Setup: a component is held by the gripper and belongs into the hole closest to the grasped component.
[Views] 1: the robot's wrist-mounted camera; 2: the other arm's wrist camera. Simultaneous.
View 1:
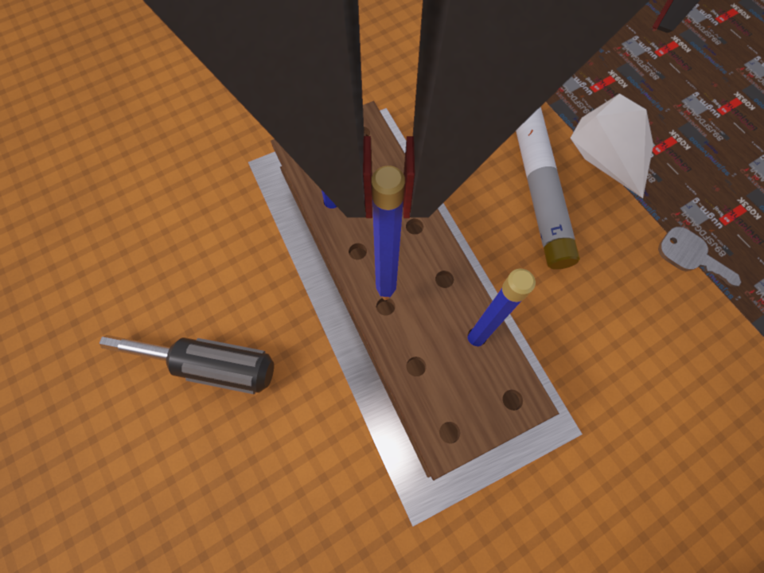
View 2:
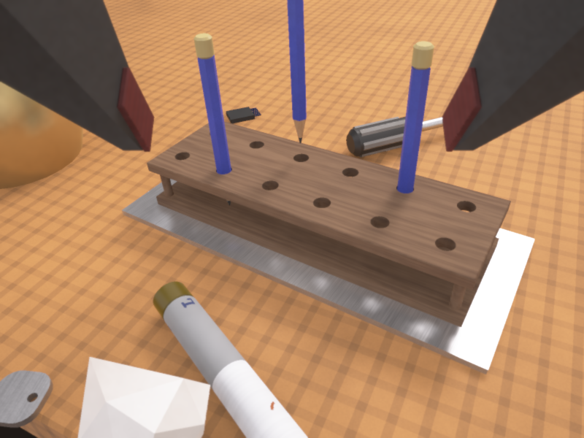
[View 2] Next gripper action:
It's lined up and straight, so guide it straight in.

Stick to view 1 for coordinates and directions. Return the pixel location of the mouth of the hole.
[385, 306]

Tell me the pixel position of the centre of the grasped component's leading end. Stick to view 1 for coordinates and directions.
[385, 300]

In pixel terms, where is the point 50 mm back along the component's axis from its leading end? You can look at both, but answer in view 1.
[386, 252]

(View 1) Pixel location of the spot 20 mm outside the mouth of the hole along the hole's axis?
[386, 291]

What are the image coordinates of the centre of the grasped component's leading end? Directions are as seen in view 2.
[300, 142]

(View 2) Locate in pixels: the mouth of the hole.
[301, 157]

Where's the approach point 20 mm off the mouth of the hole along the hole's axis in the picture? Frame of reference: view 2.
[299, 124]

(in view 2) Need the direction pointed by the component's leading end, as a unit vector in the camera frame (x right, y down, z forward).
[0.04, 0.77, 0.63]

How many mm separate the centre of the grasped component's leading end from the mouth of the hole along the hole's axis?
9 mm

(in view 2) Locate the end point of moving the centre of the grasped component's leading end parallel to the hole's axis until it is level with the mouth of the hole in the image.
[301, 157]

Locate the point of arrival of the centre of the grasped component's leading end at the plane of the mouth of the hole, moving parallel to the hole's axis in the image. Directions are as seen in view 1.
[385, 306]
